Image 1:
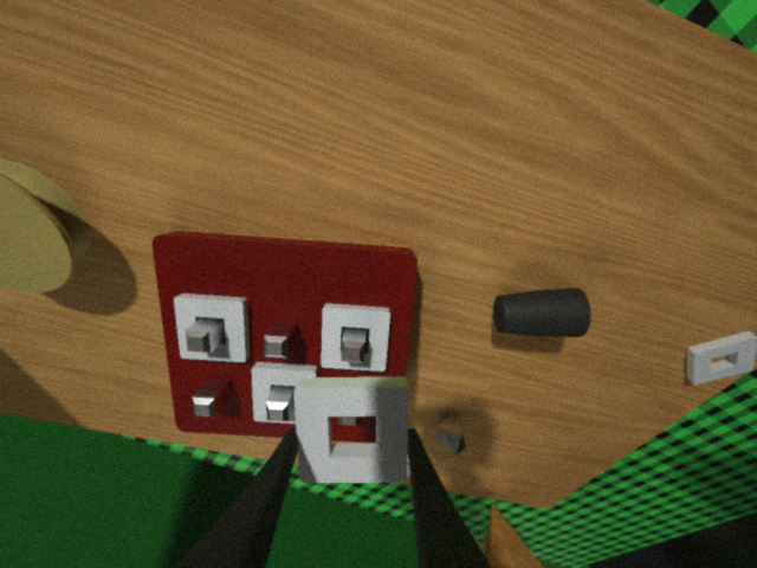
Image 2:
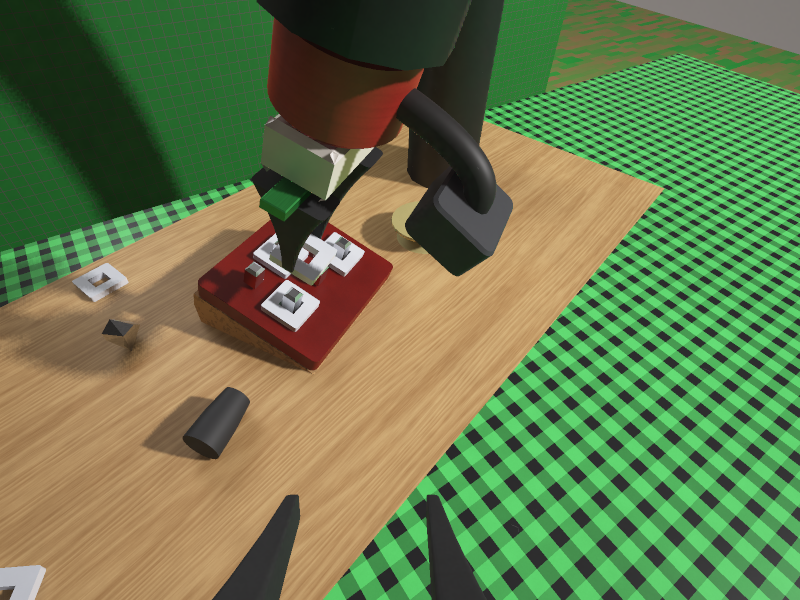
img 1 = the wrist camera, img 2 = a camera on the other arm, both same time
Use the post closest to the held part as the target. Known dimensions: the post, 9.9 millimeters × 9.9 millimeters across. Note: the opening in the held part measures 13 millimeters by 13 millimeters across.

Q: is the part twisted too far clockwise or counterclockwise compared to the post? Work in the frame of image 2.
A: counterclockwise
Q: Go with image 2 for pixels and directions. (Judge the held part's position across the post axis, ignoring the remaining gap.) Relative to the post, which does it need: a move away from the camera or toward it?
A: away
